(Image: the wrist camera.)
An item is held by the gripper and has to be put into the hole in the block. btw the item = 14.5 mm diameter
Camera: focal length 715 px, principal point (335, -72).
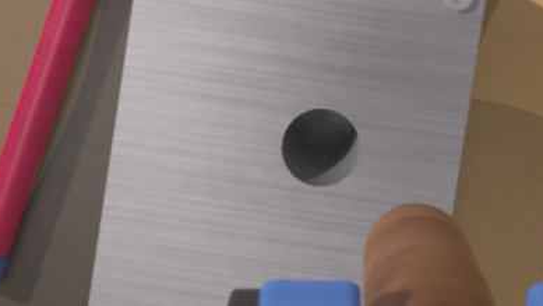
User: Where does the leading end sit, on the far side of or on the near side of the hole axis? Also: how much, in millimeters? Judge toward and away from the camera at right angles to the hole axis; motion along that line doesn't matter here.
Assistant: Far side, 5 mm

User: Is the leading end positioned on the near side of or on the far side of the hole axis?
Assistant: Far side

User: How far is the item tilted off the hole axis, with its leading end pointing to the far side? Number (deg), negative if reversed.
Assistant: 8

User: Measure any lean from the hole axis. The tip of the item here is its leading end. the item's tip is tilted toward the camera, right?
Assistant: no

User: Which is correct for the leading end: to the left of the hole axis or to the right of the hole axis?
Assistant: Right
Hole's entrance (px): (320, 147)
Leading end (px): (416, 258)
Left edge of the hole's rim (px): (281, 152)
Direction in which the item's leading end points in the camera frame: [0.04, 0.12, 0.99]
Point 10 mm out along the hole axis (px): (320, 166)
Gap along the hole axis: 37 mm
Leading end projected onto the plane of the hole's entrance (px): (392, 164)
